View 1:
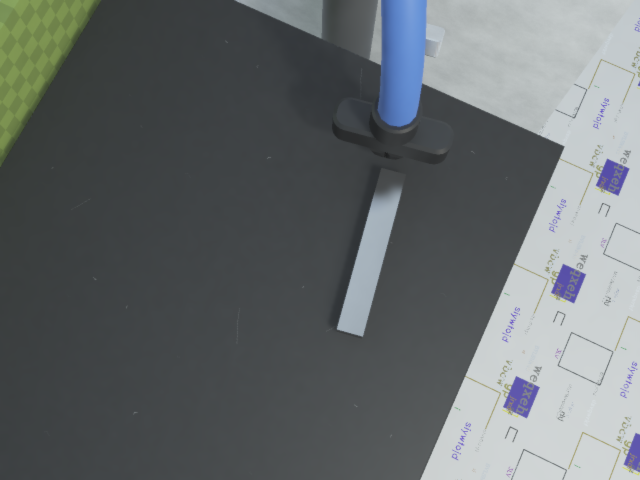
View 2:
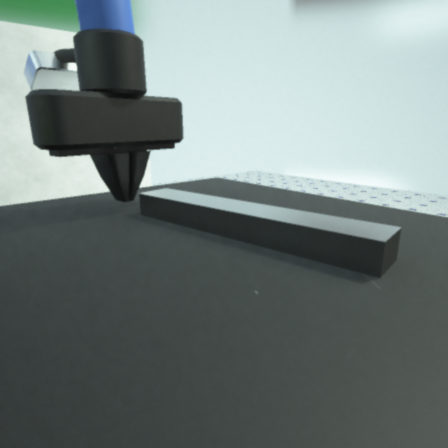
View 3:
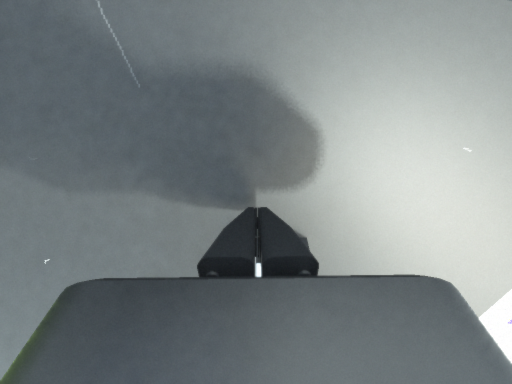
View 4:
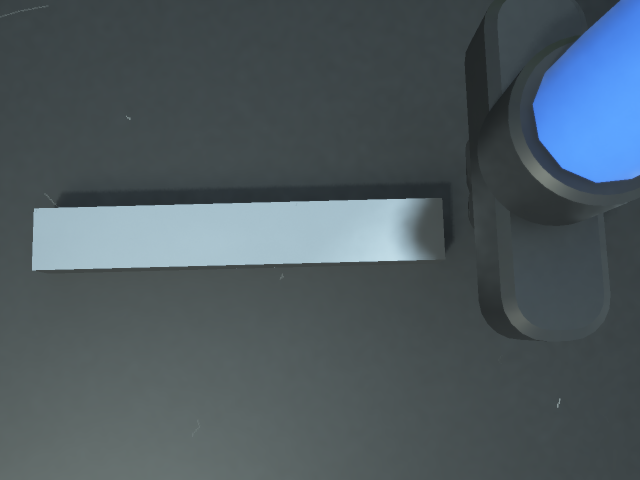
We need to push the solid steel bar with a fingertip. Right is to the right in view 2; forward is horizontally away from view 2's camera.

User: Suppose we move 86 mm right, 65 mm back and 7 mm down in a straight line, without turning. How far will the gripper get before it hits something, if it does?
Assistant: About 15 mm
